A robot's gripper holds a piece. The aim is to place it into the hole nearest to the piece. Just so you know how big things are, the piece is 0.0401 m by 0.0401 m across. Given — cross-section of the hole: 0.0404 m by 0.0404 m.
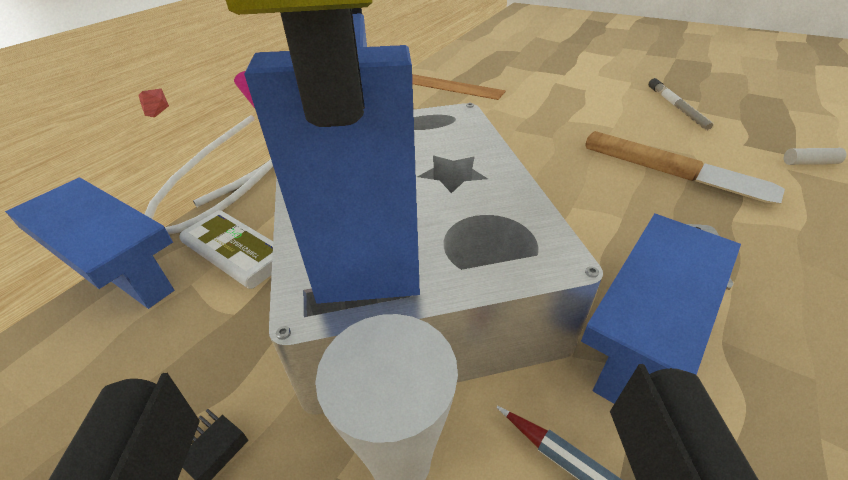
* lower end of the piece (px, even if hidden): [368, 262]
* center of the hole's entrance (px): [353, 268]
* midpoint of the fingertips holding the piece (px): [340, 77]
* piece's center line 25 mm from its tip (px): [361, 218]
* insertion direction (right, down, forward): [0.02, 0.74, 0.67]
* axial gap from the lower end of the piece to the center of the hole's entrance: 1.6 mm
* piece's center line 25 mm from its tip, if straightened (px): [361, 216]
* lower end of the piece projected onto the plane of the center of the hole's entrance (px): [369, 265]
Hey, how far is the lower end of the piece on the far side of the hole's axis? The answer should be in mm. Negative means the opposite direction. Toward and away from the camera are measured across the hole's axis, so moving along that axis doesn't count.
+0.2
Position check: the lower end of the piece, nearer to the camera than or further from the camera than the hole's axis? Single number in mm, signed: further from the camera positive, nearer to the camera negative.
+0.2
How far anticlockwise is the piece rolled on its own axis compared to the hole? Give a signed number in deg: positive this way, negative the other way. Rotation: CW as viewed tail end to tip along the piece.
-8
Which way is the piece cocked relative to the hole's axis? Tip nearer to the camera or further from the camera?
further
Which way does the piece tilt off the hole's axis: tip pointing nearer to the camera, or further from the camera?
further
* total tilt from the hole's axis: 2°
